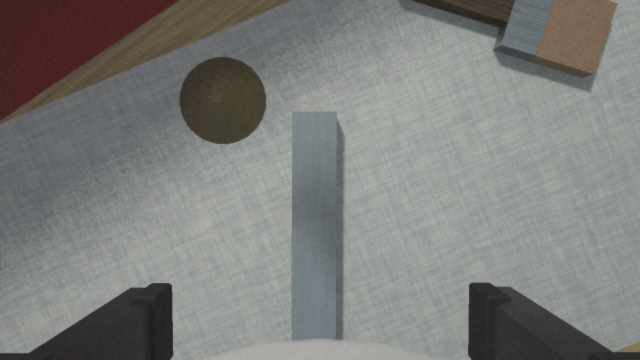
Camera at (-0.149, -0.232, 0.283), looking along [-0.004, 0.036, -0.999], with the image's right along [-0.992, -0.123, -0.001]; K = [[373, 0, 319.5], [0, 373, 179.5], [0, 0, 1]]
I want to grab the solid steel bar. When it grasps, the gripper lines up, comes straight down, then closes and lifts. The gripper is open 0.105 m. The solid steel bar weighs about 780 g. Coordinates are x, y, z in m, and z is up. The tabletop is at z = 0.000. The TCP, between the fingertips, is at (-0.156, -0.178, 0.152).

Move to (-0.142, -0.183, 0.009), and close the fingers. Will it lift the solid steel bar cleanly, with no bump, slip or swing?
Yes.
